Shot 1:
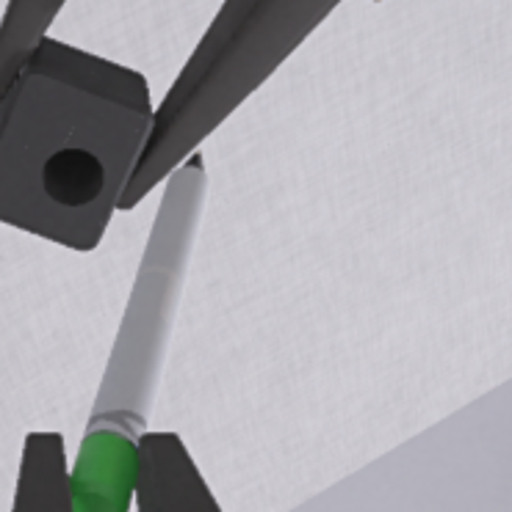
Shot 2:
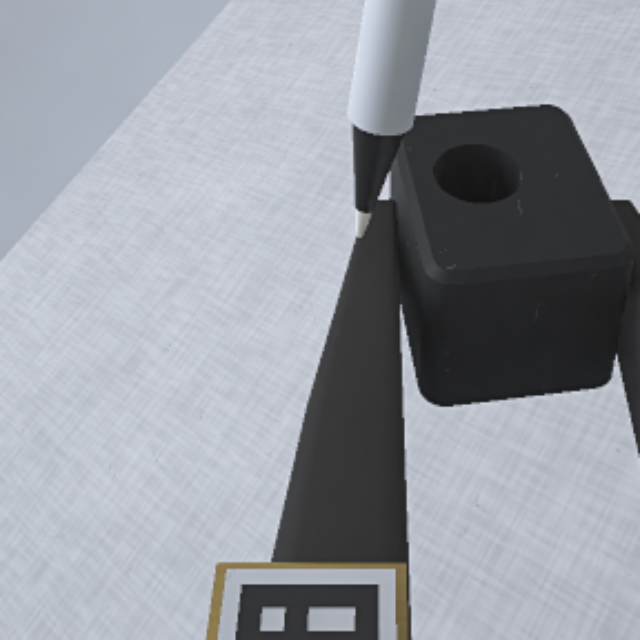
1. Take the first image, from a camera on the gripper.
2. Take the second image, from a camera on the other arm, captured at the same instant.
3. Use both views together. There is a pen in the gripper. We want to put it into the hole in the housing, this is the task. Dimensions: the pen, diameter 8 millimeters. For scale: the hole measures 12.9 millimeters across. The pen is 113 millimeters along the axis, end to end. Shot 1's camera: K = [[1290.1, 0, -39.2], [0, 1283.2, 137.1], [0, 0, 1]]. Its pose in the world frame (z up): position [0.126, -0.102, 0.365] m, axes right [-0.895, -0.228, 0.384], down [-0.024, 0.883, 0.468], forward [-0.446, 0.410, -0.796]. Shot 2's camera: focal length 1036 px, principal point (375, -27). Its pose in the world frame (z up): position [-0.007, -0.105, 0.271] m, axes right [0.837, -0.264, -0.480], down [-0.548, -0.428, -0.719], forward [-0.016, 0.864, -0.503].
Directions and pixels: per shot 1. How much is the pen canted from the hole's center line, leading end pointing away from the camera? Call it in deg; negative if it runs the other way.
-1

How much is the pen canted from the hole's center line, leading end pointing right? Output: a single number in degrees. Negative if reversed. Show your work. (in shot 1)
Leading end at (199, 150)
50 mm back along its center line: (165, 267)
If it were straight, that would be at (226, 257)
The difference has a component of 62.3 px left
At about 6.3 px/mm, that's 62.3 / 6.3 = 9.9 mm
Its tail end leans asin(9.9 / 50) = 11° that way, so its leading end points right
Answer: +11

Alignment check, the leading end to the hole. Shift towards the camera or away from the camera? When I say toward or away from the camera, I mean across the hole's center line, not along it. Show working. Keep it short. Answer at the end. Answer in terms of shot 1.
Shot 1: leading end at (199, 150), hole at (73, 177)
Shot 2: leading end at (359, 235), hole at (477, 172)
Let g be the gap along the axis, d the offset away from shot 1's camera, and s the offset to the right in shot 1
s ≈ 25.6 mm
In shot 1 it looks -5.5 mm out along the axis: 0.36 g + 0.92 d - 0.12 s = -5.5
In shot 2 it looks -9.1 mm out along the axis: 0.75 g + 0.46 d - 0.47 s = -9.1
Solving: g = 7.3 mm, d = -5.5 mm
Answer: away

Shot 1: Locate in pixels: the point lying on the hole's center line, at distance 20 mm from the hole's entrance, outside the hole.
(72, 215)

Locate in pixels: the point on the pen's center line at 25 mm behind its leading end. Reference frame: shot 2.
(390, 60)

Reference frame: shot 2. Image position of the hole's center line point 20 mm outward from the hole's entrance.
(486, 60)

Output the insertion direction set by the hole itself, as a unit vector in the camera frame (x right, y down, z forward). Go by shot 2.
[-0.01, 0.86, 0.51]

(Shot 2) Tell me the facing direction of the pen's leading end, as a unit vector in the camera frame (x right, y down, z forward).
[-0.15, 0.91, 0.38]

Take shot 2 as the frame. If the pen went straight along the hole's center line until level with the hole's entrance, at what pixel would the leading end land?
(359, 275)

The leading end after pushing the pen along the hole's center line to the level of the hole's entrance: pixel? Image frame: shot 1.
(196, 138)
